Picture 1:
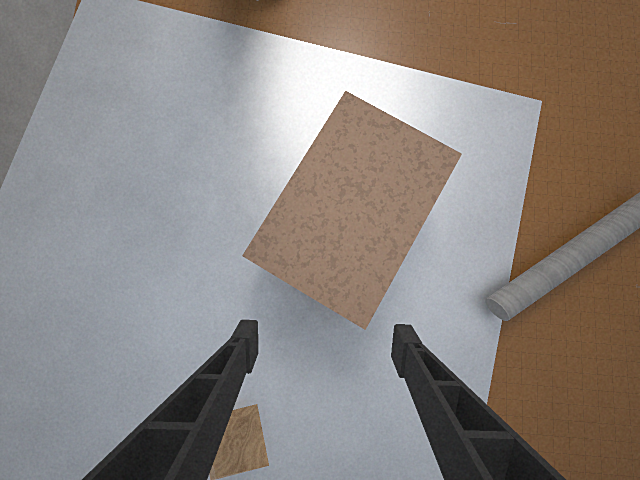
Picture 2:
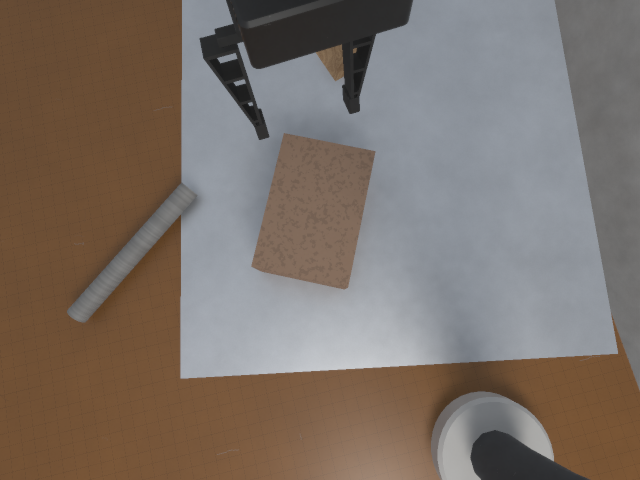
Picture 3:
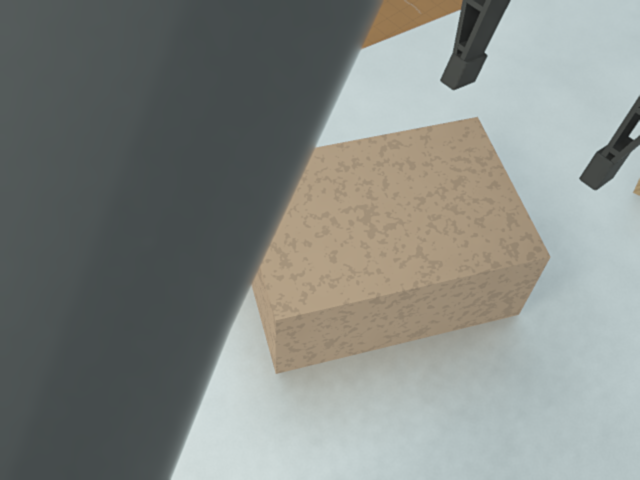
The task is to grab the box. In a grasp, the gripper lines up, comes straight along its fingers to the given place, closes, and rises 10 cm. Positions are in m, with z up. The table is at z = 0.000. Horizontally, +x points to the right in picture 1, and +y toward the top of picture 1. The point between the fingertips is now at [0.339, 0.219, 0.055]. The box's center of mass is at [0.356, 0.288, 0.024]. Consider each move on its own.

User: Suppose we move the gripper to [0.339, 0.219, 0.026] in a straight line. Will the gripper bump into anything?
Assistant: No.

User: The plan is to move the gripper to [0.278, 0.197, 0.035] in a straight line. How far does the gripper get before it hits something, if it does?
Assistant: All the way

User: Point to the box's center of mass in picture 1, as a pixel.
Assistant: [349, 213]

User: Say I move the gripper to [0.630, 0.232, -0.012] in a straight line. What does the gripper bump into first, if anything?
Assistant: The box

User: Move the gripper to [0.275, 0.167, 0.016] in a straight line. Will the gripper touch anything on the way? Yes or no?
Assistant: No
